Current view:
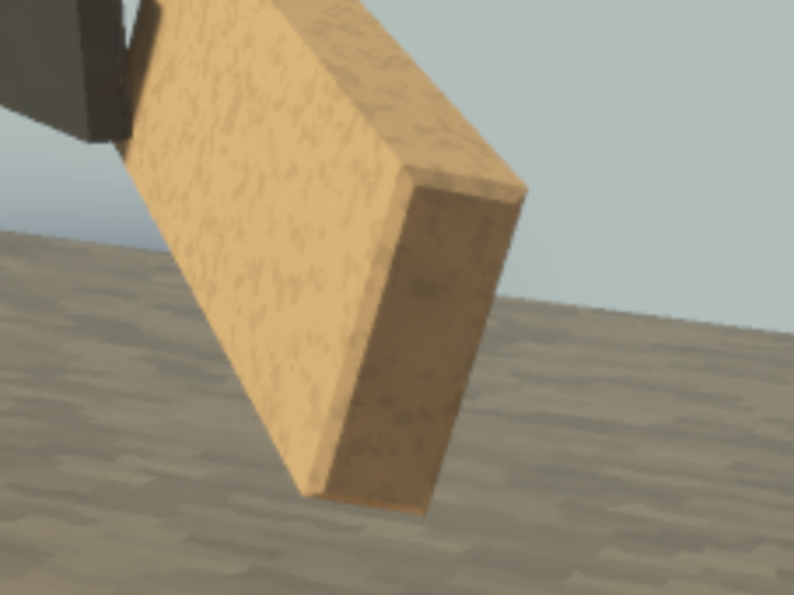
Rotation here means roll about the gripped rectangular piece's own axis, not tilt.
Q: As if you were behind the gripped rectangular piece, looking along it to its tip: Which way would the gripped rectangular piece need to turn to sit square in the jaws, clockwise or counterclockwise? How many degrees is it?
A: clockwise, 19°
